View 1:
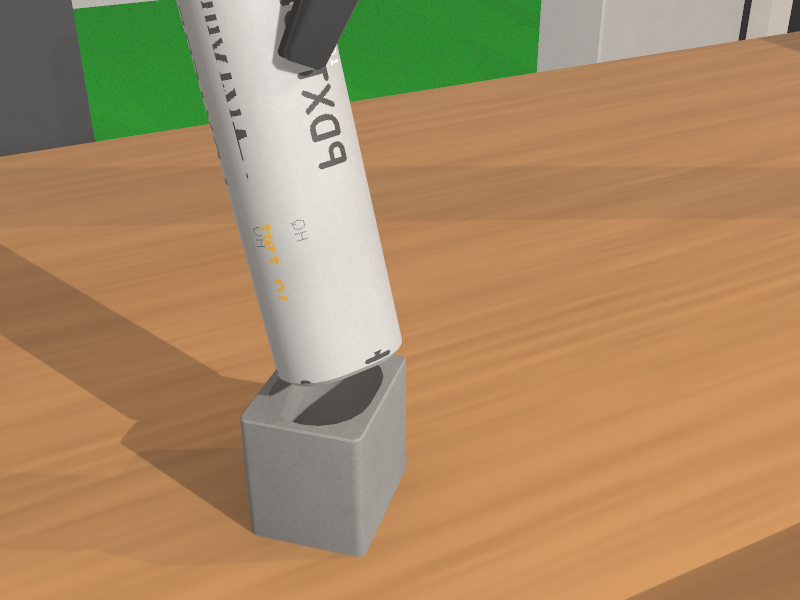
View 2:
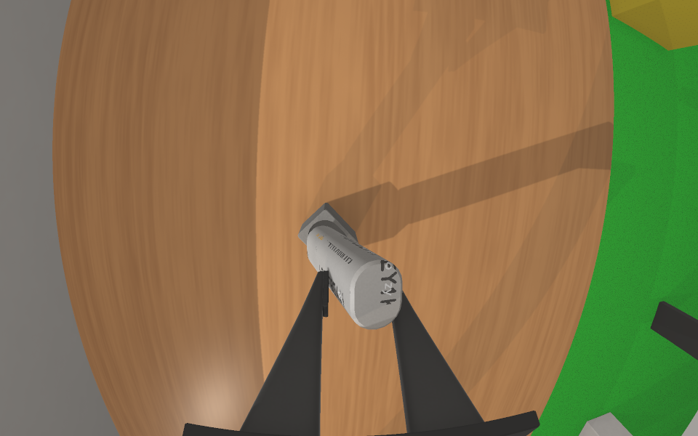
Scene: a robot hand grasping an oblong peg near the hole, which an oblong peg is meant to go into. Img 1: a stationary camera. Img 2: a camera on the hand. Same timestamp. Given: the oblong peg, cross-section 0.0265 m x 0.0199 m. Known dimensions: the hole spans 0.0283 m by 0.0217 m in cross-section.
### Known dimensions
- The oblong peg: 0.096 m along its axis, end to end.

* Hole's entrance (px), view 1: (326, 385)
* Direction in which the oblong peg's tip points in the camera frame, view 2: [-0.28, -0.10, 0.95]
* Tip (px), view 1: (341, 360)
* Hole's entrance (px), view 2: (328, 240)
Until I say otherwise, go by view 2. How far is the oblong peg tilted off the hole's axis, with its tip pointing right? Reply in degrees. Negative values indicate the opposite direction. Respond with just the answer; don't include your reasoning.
-13
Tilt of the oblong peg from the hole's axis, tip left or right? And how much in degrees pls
13° left
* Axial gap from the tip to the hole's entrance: 7.7 mm
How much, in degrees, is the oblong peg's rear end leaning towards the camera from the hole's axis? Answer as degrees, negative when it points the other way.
6
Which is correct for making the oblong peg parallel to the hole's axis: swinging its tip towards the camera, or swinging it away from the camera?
Towards
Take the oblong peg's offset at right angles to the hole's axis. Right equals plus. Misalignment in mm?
-3.6 mm
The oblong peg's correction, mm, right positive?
3.6 mm
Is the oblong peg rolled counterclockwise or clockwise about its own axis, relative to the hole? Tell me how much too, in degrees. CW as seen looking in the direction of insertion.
43° clockwise
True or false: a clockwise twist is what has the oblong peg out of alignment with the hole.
True
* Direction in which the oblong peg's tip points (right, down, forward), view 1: [0.20, 0.92, 0.33]
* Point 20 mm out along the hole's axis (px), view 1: (322, 302)
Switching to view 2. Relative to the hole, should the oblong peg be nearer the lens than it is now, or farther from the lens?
Nearer
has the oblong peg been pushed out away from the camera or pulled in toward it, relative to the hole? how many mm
pushed out away from the camera, 2.1 mm
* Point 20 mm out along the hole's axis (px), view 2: (328, 249)
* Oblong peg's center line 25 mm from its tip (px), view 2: (331, 254)
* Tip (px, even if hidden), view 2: (322, 246)
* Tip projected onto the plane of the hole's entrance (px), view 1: (342, 392)
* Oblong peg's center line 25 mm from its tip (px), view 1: (313, 245)
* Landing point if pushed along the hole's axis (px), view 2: (322, 242)
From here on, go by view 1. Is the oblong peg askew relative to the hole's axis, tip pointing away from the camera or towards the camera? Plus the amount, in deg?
10° towards
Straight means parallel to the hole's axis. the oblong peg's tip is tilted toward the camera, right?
yes
